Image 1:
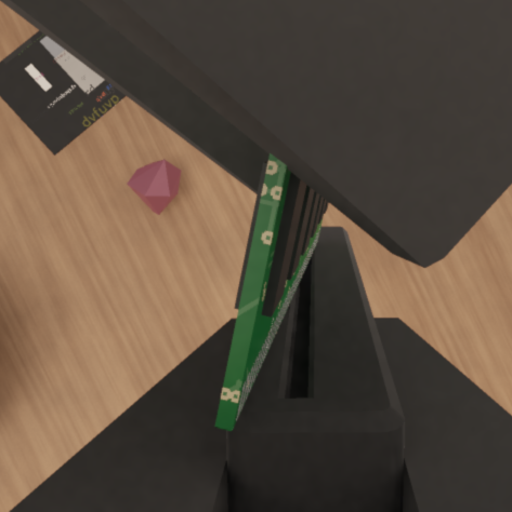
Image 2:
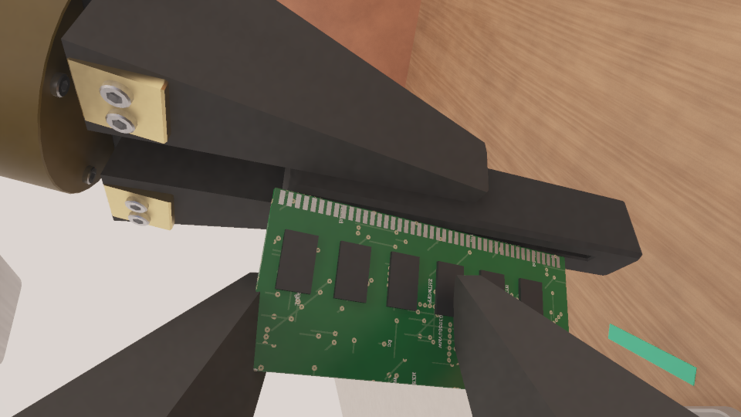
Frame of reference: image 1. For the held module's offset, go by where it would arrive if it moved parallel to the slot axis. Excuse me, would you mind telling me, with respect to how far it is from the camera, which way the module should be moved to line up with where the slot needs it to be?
Farther from the camera
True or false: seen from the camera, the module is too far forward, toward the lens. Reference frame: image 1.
True
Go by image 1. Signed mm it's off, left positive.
2.5 mm
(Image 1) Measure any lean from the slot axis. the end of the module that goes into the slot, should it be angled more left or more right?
right
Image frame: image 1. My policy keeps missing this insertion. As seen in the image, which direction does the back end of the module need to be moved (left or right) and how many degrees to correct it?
Left, 12 degrees
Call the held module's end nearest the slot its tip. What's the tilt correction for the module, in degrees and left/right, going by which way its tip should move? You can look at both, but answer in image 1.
12° right
